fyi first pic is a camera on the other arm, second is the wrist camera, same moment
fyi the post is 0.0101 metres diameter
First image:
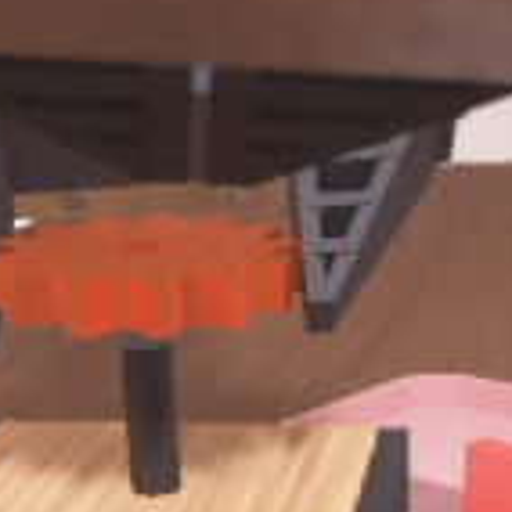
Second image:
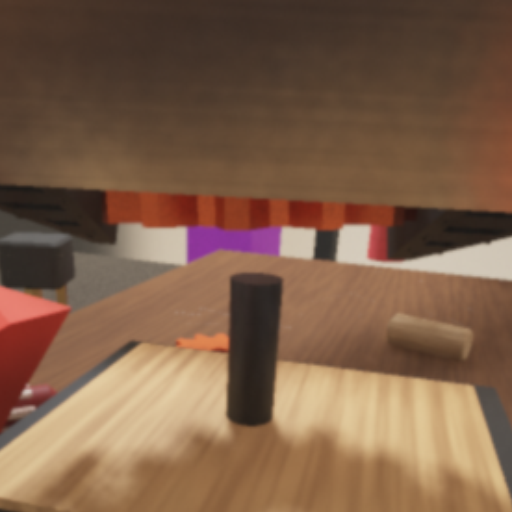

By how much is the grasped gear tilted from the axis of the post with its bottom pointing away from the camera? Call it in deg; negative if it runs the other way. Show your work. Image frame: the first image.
If it were straight, the grasped gear would be seen about 79° from end-on
It's seen about 75° from end-on
Its upper end leans 79 - 75 = 4° toward the camera, so its bottom points away from the camera
Answer: 4
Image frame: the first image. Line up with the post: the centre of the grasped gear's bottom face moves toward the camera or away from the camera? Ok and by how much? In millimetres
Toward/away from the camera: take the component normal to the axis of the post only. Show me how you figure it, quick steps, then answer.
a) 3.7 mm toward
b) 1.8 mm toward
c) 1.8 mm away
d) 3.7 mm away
The first image: bottom at x=143, y=292, post at x=145, y=343
The second image: bottom at x=257, y=218, post at x=256, y=278
Let g be the gap along the axis, d the offset away from the first image's camera, and s the offset to the right in the first image
s ≈ 0.2 mm
In the first image it looks 9.3 mm out along the axis: 0.97 g + 0.24 d = 9.3
In the second image it looks 11.1 mm out along the axis: 0.98 g - 0.22 d - 0.02 s = 11.1
Solving: g = 10.5 mm, d = -3.7 mm
Answer: d
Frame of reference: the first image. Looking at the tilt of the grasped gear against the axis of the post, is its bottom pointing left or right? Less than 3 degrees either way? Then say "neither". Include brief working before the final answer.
Bottom at x=143, y=292
10 mm back along its center line: x=141, y=238
If it were straight, that would be at x=139, y=237
The difference has a component of 2.2 px right
At about 5.57 px/mm, that's 2.2 / 5.57 = 0.4 mm
Its upper end leans asin(0.4 / 10) = 2° that way, so its bottom points left
Answer: neither
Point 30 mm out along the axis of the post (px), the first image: x=133, y=180
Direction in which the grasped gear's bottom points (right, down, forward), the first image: [0.02, 0.91, 0.41]
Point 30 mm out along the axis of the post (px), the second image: x=266, y=99
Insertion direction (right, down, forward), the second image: [-0.04, 0.91, 0.41]
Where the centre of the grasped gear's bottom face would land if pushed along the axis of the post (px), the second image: x=254, y=273
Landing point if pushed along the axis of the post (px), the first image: x=147, y=348
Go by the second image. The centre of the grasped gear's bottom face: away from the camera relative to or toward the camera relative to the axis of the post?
Away
